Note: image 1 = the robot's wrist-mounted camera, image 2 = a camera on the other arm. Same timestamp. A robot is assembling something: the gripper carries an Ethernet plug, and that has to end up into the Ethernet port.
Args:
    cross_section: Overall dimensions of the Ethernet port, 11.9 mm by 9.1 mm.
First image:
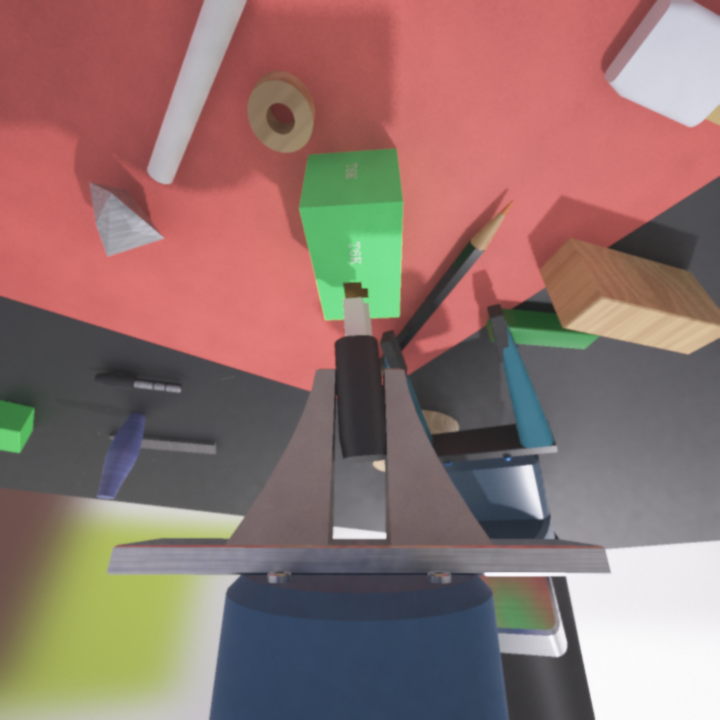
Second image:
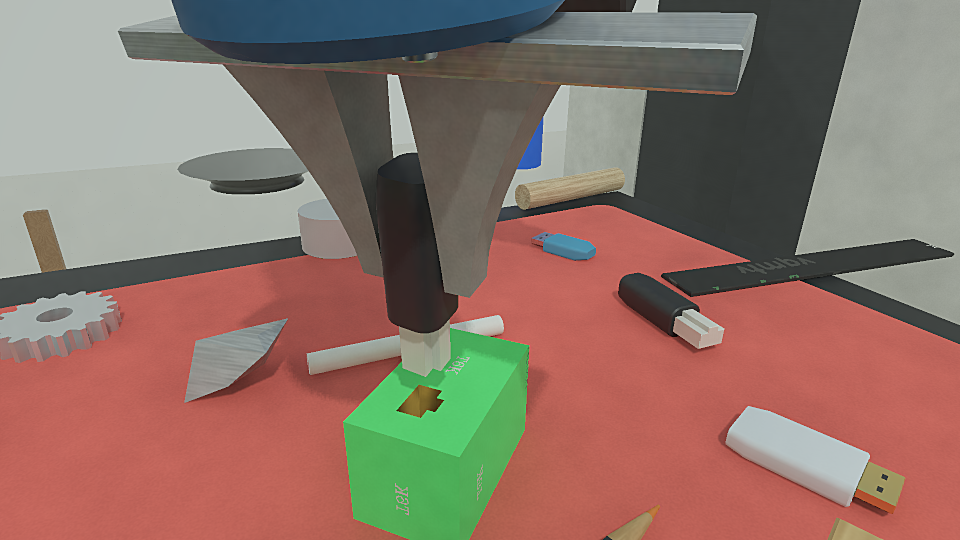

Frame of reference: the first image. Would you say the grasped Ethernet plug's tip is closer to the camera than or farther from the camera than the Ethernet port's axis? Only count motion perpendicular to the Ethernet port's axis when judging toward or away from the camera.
closer
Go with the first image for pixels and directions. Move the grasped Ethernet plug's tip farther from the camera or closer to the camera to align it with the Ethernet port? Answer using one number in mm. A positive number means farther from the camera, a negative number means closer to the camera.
3.9
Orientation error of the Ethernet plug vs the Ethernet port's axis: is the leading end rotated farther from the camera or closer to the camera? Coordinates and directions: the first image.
closer
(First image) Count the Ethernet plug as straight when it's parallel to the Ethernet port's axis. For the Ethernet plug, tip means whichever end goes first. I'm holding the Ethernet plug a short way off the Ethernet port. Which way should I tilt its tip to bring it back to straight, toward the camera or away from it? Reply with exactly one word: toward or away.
away
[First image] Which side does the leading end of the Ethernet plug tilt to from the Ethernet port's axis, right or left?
left
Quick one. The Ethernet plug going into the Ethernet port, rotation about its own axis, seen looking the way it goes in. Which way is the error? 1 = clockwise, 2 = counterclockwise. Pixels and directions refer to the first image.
1
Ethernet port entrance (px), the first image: (353, 293)
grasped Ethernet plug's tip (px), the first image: (352, 307)
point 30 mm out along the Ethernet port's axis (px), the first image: (352, 360)
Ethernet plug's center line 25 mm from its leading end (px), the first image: (358, 373)
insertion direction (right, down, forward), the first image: [0.00, -0.82, 0.57]
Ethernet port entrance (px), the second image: (419, 400)
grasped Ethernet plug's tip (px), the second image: (426, 358)
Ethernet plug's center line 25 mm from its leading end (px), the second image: (421, 276)
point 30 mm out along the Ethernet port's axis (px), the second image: (415, 293)
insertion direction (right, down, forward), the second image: [-0.01, 0.91, 0.41]
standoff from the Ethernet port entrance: 10.2 mm
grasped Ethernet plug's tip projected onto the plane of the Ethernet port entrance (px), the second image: (427, 392)
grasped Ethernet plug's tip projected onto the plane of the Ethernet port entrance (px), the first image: (353, 286)
